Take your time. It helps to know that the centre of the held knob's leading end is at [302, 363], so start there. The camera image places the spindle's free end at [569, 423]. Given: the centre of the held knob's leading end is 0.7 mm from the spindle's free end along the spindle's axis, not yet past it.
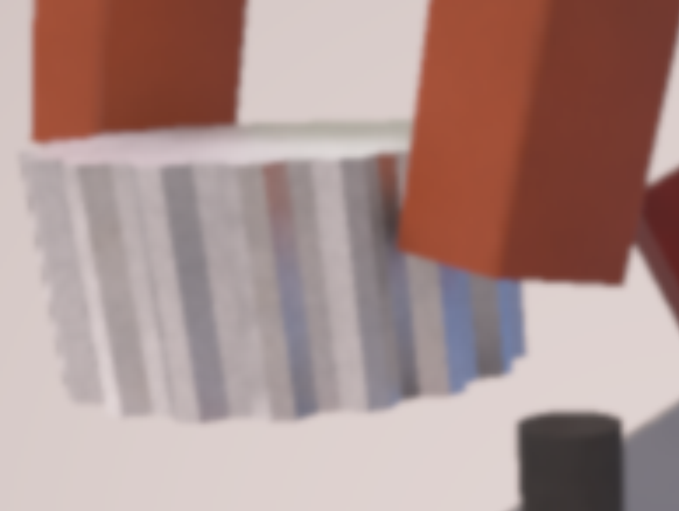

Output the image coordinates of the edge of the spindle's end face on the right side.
[622, 420]
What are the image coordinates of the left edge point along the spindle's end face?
[515, 425]
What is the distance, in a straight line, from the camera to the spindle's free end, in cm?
10.3 cm
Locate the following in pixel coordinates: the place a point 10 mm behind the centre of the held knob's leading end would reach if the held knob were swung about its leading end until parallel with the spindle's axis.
[288, 233]
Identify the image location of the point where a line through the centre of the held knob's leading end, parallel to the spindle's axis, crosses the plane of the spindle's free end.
[303, 372]
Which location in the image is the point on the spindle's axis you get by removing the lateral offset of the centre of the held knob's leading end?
[569, 413]
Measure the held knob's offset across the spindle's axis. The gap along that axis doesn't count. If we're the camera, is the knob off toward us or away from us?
away from us
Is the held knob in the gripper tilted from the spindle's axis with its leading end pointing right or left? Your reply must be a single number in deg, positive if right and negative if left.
1.4
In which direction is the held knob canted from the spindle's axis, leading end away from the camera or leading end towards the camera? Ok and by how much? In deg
Away, 1.1°
